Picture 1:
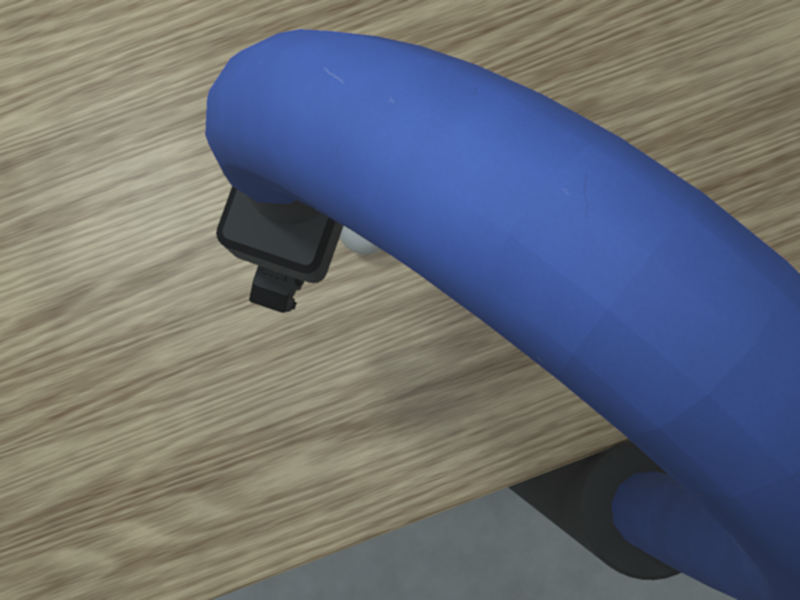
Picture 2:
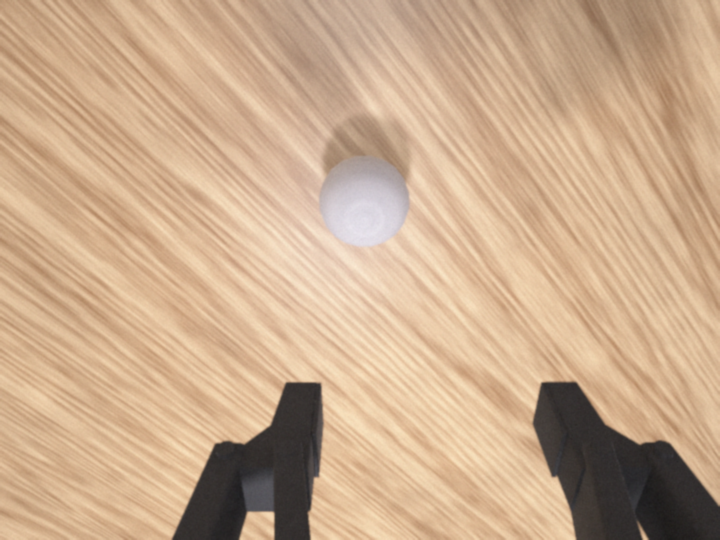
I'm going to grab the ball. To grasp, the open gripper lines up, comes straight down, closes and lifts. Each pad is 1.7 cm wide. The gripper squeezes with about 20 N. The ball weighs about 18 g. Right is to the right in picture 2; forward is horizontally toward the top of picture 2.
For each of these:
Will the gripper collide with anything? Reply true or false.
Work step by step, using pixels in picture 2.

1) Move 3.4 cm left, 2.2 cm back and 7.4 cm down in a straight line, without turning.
Path of the gripper's tip: (429, 403) to (330, 319)
Height above the table: 11.4 cm to 4.0 cm
Nothing is in the way.
Answer: false
